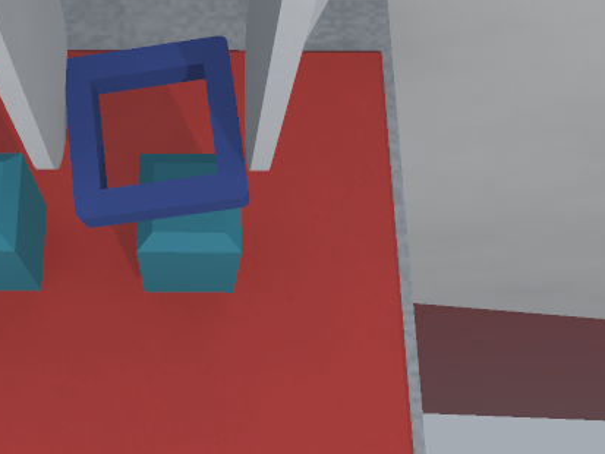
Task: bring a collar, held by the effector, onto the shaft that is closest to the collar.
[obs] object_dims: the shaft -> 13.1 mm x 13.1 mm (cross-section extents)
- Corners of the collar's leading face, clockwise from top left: (71, 74), (229, 51), (251, 206), (84, 229)
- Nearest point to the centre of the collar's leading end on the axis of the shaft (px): (189, 192)

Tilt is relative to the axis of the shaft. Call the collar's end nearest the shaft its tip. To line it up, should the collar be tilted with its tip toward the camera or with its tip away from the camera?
Tilt it 4.1° with its tip toward the camera.

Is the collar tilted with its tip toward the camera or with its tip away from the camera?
It's tilted 4.1° with its tip away from the camera.

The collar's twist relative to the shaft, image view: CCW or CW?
CCW

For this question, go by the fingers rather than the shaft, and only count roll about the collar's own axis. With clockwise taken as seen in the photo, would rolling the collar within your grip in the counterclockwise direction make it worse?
Yes
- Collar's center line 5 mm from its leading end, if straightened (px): (157, 123)
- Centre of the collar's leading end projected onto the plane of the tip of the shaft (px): (158, 143)
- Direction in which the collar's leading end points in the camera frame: [0.12, 0.30, 0.94]

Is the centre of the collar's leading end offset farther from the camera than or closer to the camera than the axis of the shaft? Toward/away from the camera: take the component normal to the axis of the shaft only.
Farther

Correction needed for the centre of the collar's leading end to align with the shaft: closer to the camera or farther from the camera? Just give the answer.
Closer
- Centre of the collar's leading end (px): (158, 138)

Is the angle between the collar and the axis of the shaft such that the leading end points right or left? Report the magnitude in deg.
5.9 degrees right

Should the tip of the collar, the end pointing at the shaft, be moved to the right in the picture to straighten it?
No
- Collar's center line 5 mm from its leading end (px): (153, 126)
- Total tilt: 7.2 degrees
